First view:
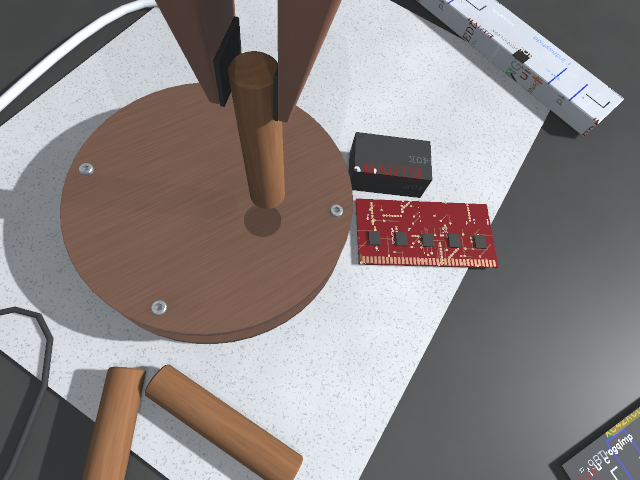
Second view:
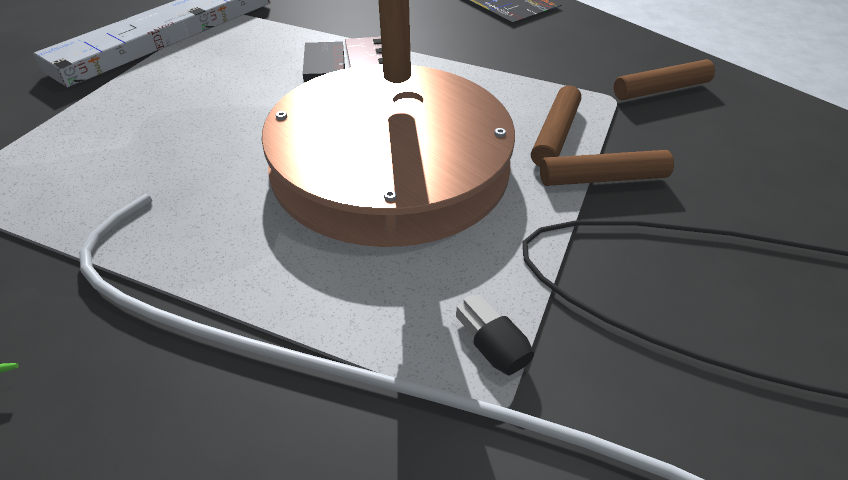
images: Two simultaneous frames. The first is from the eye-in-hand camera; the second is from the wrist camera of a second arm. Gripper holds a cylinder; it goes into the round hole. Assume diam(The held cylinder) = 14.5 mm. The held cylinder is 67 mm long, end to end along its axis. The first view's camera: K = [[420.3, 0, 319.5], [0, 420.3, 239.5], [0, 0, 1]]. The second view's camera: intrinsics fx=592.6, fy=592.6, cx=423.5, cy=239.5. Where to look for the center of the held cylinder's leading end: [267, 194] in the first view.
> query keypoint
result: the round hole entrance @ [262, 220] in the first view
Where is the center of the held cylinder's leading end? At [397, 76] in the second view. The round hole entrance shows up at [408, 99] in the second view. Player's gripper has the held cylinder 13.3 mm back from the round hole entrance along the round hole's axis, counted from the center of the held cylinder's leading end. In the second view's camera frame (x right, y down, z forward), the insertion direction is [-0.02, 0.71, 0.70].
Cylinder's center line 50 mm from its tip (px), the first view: [258, 111]
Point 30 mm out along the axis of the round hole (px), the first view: [261, 185]
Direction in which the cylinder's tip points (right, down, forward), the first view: [-0.06, 0.43, 0.90]
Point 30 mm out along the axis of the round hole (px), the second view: [408, 47]
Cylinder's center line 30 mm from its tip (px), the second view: [394, 22]
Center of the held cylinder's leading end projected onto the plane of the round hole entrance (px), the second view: [397, 98]
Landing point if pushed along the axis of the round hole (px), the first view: [267, 209]
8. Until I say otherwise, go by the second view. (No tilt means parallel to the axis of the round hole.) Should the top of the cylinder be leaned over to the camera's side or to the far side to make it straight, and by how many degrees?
To the far side, 3.4 degrees.
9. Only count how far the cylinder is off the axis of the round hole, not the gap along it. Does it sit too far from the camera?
Yes.
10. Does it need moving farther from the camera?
No.
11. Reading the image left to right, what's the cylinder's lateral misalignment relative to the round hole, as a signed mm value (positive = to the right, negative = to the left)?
-5.7 mm
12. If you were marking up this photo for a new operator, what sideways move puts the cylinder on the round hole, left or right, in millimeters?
Right, 5.7 mm
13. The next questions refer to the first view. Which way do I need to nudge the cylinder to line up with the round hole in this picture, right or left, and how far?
Left, 2.3 mm
